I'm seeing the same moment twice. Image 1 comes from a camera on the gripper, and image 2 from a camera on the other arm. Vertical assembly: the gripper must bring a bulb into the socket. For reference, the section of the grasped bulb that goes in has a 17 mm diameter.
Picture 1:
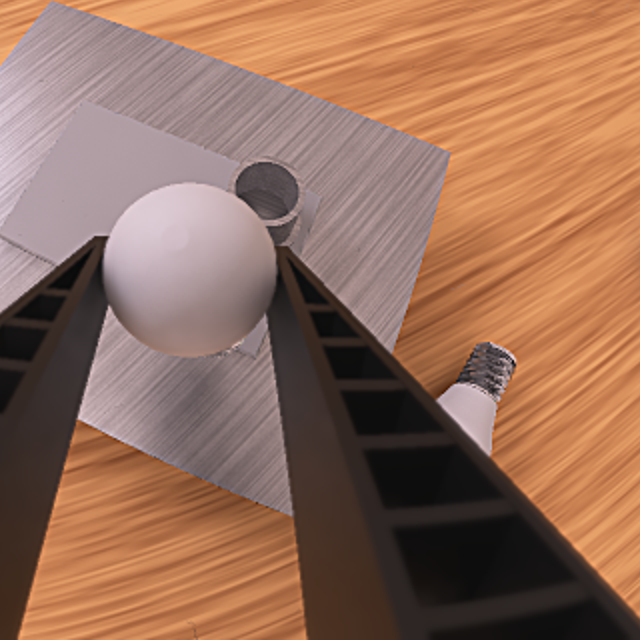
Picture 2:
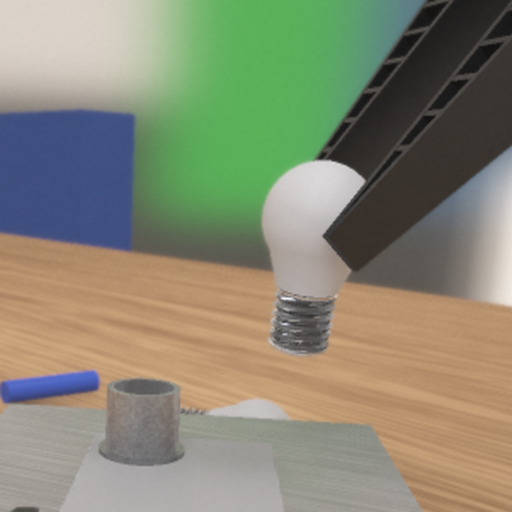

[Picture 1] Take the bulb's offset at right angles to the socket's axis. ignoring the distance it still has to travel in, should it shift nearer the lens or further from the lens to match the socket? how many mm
further from the lens, 42 mm

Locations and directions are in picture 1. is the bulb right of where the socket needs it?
no

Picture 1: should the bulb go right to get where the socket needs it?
yes

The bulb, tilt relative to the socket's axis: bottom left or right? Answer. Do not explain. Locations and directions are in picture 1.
right

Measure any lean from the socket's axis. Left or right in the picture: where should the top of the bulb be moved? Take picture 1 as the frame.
Right
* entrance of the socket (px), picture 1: [267, 190]
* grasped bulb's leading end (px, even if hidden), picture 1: [213, 322]
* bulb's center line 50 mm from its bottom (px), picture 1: [175, 237]
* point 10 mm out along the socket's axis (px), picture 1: [272, 172]
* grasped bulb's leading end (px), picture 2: [297, 346]
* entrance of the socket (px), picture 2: [143, 386]
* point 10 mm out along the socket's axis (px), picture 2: [145, 352]
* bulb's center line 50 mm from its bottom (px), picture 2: [328, 162]
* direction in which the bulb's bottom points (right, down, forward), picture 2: [-0.08, 0.90, 0.42]
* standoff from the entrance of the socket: 13 mm
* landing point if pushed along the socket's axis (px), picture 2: [293, 393]
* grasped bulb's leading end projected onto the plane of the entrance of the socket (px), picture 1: [210, 335]

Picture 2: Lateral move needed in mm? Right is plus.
-42 mm

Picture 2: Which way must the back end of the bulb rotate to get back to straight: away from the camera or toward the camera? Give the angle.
Away from the camera, 9°

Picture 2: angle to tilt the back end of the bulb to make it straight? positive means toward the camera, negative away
-9°
